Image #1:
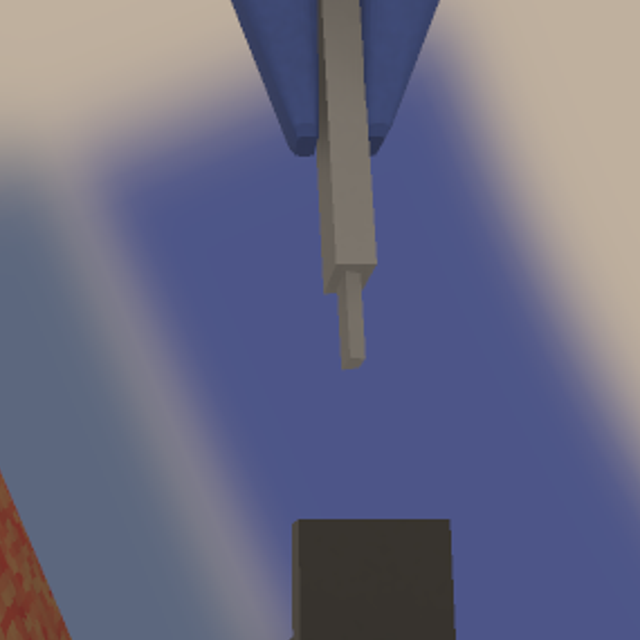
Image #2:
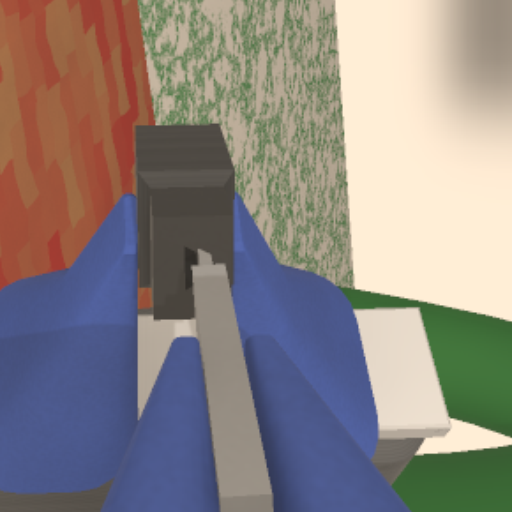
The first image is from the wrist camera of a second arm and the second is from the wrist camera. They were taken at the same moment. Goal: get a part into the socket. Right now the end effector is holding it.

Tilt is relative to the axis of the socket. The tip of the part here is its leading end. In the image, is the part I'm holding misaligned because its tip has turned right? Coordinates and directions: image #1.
Yes

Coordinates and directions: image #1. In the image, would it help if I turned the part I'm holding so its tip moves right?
No

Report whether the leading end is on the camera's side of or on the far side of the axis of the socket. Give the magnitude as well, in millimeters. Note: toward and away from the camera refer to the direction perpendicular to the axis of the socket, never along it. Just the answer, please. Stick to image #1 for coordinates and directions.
6.8 mm to the far side

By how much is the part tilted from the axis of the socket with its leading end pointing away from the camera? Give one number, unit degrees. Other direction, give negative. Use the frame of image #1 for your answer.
-3

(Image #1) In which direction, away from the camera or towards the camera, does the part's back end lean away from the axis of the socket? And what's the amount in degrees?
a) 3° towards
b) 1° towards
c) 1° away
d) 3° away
d
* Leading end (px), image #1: [354, 363]
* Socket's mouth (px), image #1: [363, 521]
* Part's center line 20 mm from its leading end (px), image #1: [340, 123]
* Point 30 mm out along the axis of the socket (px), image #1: [353, 105]
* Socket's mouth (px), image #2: [192, 268]
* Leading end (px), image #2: [205, 268]
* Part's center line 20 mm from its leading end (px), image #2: [225, 396]
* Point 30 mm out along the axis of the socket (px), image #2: [226, 467]
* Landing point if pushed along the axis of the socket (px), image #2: [194, 213]
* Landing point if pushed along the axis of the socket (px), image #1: [357, 523]
